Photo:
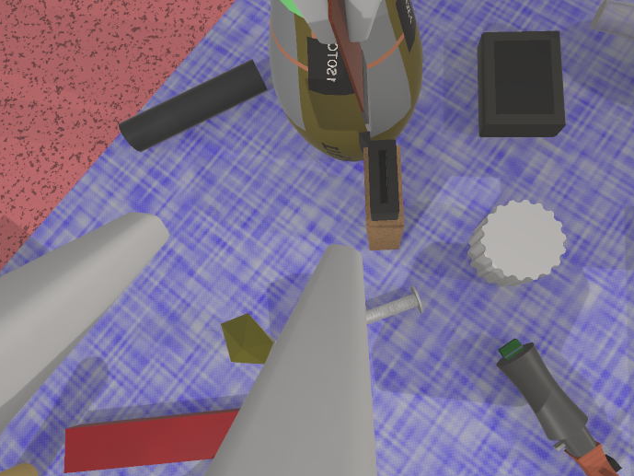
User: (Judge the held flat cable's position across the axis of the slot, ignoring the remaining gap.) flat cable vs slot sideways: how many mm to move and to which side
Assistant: 4.2 mm, right
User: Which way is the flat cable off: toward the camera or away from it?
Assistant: Away from the camera, 15.6 mm.
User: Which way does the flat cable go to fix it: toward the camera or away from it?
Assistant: Toward the camera, 15.6 mm.
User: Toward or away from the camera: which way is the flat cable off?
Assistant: Away from the camera
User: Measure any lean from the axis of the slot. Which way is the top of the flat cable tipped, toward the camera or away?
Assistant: toward
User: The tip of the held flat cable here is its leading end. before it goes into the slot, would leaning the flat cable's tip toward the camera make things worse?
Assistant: no
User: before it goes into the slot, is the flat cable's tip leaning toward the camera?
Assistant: no
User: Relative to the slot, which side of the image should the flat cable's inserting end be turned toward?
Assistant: Left
